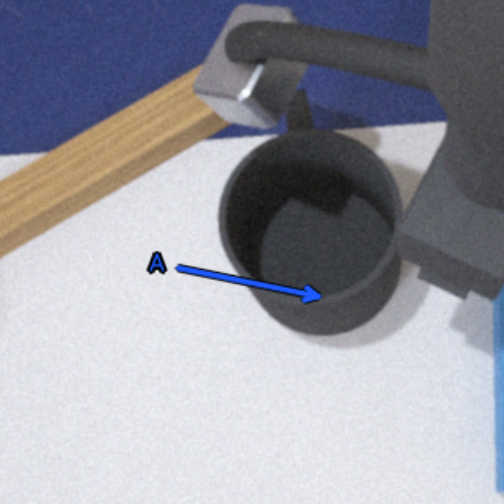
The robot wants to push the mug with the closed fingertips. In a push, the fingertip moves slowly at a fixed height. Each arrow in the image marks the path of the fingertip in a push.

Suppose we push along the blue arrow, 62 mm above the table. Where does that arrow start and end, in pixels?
From [178, 268] to [317, 296]

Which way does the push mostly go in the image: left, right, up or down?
right

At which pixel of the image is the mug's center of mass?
[317, 232]

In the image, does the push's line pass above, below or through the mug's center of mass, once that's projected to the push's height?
Below it

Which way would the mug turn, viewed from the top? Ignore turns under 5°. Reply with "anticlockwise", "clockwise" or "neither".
anticlockwise
